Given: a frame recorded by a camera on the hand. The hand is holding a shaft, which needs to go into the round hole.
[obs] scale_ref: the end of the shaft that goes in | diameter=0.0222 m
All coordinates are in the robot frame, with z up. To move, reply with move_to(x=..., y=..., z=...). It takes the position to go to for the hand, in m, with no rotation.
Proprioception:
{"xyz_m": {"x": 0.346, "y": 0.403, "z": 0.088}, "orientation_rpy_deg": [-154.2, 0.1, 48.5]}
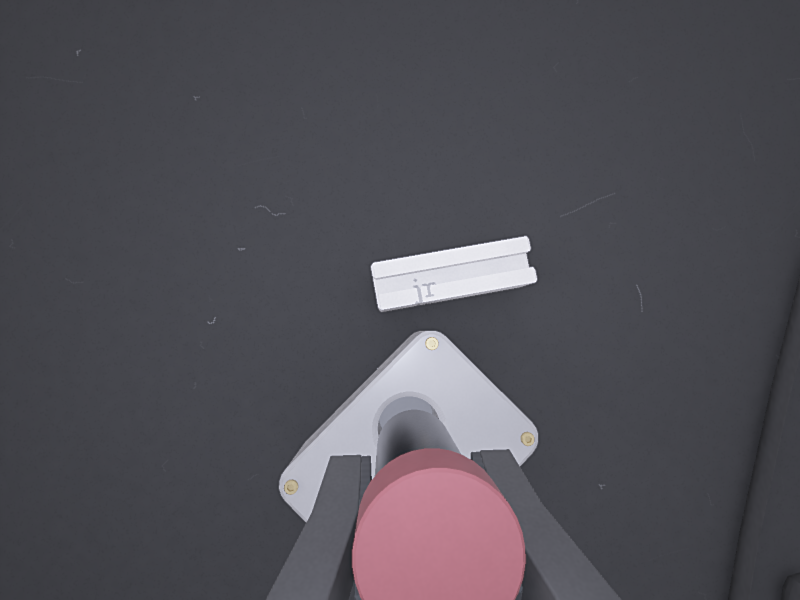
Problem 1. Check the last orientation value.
[-154.2, 0.1, 48.5]
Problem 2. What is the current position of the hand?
{"x": 0.346, "y": 0.403, "z": 0.088}
